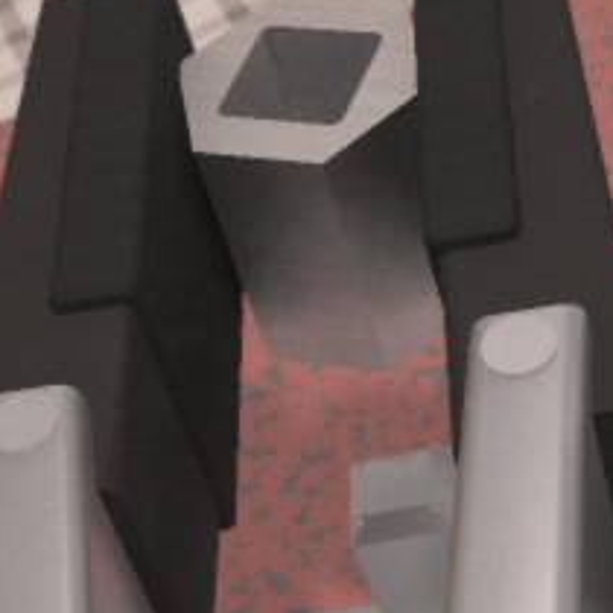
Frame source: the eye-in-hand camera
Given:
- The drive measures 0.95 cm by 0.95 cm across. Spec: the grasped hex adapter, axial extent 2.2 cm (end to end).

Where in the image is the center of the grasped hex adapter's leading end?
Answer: (367, 284)
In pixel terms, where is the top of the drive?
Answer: (397, 482)
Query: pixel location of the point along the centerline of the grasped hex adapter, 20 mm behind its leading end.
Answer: (308, 98)
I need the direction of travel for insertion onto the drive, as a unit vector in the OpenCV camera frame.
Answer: [0.28, 0.73, 0.62]
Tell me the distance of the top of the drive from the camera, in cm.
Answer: 20.0 cm
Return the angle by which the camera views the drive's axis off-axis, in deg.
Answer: 43.5°
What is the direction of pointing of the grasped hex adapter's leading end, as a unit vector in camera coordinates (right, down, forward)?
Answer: [0.23, 0.72, 0.66]
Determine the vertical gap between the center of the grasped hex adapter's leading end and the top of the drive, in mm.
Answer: 24 mm
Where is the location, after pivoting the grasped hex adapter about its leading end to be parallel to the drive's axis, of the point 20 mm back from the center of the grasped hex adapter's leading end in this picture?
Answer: (293, 94)
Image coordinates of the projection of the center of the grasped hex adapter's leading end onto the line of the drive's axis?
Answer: (319, 288)
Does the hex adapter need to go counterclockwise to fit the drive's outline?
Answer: Yes
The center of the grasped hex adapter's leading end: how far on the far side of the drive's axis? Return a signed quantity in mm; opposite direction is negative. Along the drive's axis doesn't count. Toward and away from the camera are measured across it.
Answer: -2
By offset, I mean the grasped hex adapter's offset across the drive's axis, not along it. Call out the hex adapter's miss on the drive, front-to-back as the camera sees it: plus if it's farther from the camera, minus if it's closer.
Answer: -2 mm
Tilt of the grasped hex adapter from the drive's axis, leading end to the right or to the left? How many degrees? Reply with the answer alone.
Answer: Left, 2.5°
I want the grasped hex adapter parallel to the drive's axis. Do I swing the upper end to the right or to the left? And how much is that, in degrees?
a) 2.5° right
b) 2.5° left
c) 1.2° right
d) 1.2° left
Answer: b
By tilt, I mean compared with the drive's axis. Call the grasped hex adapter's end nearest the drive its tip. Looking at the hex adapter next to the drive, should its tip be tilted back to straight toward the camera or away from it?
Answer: Its tip should be tilted back toward the camera.
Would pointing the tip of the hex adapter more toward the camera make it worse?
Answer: No
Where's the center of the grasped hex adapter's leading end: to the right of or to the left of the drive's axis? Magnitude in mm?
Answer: Right, 4 mm
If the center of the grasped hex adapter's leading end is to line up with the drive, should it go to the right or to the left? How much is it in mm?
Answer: Left, 4 mm
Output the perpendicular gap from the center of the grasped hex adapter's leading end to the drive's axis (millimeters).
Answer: 4 mm
